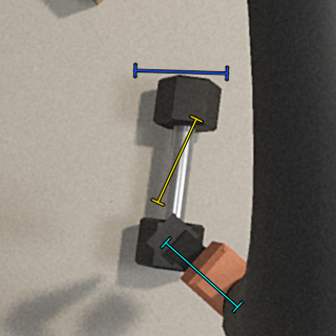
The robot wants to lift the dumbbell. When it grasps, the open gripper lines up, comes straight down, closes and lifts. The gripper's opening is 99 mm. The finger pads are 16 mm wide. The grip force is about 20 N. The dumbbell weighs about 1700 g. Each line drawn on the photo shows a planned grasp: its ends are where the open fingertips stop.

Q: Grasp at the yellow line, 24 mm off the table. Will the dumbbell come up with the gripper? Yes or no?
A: No
